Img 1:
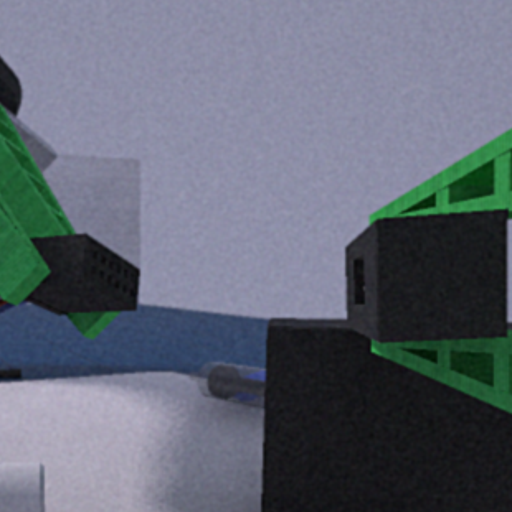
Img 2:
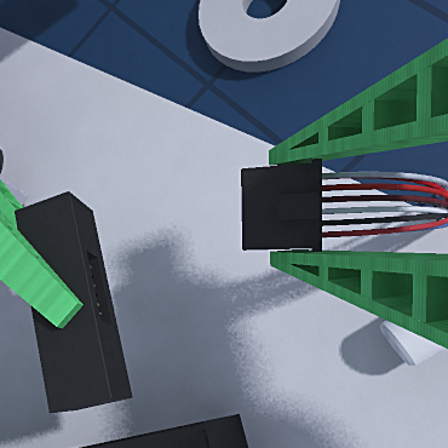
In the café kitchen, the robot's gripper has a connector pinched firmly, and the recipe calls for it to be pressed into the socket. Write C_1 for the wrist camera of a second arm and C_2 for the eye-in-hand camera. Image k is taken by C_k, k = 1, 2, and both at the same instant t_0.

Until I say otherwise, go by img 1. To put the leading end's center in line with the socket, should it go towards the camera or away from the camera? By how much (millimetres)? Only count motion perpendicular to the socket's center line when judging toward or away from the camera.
6.9 mm away

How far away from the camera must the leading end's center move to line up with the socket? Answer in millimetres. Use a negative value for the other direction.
6.9

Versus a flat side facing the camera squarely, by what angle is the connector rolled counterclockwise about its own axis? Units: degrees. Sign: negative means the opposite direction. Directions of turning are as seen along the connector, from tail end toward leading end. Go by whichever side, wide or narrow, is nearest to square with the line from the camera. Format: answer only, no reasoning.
19

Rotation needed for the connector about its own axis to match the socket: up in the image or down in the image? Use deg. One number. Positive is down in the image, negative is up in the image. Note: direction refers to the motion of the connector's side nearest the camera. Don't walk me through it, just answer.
16

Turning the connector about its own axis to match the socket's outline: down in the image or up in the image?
Down

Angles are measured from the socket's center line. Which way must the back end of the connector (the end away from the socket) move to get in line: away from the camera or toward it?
Toward it

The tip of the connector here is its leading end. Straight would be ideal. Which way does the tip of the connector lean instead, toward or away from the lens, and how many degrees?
Toward the lens, 16°

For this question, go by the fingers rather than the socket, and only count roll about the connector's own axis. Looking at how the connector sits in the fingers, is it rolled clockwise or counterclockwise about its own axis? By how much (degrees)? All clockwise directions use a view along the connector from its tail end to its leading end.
1° clockwise
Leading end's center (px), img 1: (114, 274)
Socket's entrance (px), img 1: (358, 281)
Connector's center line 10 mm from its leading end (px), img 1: (62, 277)
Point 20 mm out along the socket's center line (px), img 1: (235, 288)
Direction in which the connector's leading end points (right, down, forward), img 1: [0.90, 0.03, -0.44]
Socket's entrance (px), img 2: (99, 287)
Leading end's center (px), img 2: (243, 210)
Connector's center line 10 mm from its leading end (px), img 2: (289, 207)
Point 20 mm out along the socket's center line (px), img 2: (175, 265)
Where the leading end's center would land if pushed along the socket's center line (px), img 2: (89, 259)
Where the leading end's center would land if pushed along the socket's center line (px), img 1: (362, 258)
